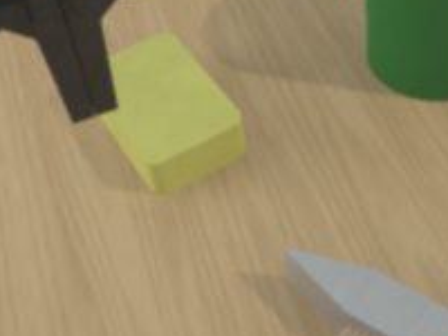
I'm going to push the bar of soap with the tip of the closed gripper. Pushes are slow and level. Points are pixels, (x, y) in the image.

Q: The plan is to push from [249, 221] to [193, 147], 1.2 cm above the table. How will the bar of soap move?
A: It slides along with almost no turn.
